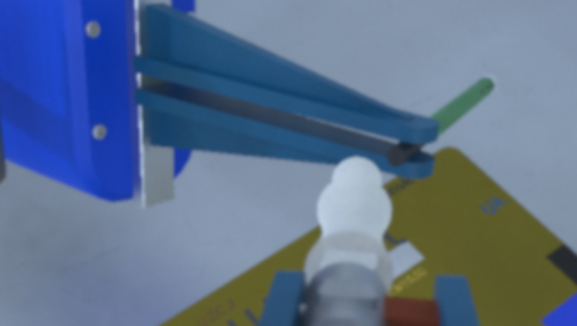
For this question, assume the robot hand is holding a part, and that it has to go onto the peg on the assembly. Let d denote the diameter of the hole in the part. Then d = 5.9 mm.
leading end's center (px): x=356, y=180
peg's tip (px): x=395, y=156
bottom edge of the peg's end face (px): x=395, y=166
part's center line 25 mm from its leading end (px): x=353, y=217
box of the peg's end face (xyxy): [386, 146, 405, 166]
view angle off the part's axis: 18°
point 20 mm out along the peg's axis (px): x=369, y=177
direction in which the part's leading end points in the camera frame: [0.06, -0.43, 0.90]
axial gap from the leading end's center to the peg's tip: 26 mm
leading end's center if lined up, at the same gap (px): x=360, y=184
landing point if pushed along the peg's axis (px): x=392, y=153

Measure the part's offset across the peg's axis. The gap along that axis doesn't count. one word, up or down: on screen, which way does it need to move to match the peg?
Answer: down

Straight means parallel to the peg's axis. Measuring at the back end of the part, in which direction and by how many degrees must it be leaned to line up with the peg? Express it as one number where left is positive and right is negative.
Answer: +20°

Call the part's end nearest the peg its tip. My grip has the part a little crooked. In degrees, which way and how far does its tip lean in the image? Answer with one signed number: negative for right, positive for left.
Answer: 20°

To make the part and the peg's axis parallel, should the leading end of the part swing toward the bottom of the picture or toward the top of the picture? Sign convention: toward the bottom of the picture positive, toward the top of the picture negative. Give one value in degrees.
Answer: 1
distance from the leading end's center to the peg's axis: 1 mm
